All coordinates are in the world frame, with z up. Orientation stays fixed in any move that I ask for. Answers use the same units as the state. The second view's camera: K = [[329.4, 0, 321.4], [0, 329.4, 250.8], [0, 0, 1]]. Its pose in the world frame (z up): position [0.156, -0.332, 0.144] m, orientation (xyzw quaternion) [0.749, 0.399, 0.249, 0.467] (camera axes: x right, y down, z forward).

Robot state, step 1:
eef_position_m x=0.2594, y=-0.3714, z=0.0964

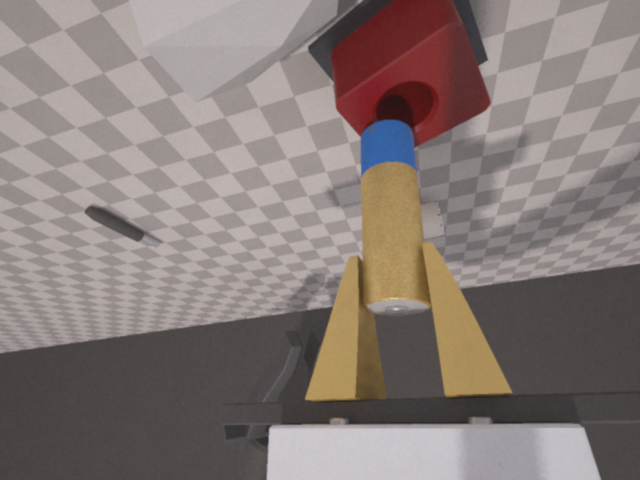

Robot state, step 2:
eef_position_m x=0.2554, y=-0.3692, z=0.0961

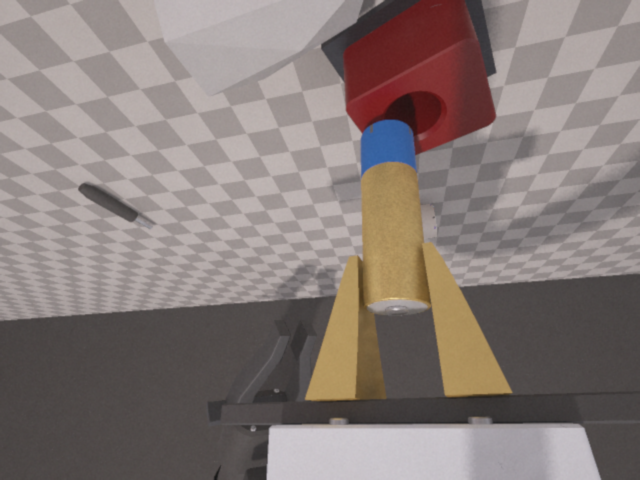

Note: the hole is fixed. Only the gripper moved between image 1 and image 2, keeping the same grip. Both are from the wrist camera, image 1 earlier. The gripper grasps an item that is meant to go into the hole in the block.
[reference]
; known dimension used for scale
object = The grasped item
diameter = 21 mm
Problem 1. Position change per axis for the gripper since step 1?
x=-0.0040, y=0.0022, z=-0.0003
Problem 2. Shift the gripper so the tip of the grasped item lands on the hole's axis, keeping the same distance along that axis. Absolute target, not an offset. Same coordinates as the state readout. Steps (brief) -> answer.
Now at x=0.2554, y=-0.3692, z=0.0961
Move by x=0.0029, y=0.0110, z=0.0000
x: 0.2554 + 0.0029 = 0.2583
y: -0.3692 + 0.0110 = -0.3582
z: 0.0961 + 0.0000 = 0.0961
So: x=0.2583, y=-0.3582, z=0.0961
